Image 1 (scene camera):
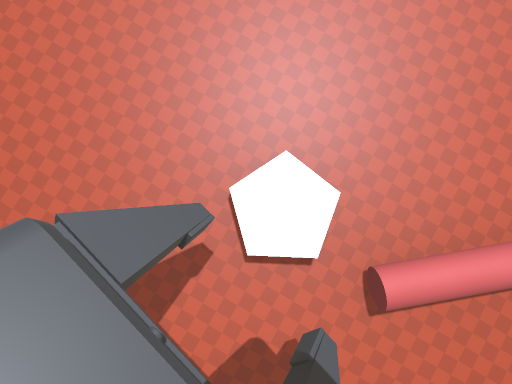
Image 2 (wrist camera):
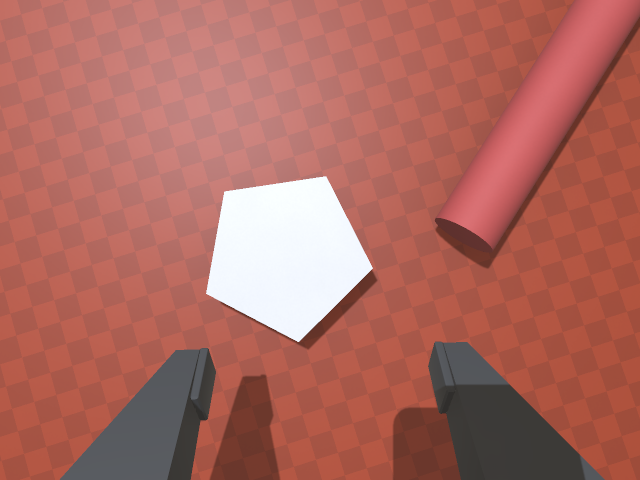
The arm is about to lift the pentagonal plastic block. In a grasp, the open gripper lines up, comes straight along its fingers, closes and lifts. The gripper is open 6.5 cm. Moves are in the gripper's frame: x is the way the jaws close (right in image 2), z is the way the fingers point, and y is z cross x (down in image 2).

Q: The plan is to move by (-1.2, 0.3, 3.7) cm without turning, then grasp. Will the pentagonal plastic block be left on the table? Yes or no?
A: Yes

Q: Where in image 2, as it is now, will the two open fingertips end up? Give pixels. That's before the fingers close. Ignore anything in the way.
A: (197, 277) and (375, 272)

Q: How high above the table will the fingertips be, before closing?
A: 1.4 cm

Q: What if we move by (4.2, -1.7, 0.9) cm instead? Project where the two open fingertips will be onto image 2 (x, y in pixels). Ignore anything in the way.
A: (351, 295) and (578, 288)

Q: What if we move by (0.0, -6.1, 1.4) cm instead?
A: (174, 155) and (458, 148)

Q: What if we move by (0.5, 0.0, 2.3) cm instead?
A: (239, 300) and (431, 294)

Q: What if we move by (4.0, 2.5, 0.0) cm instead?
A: (344, 397) and (536, 392)
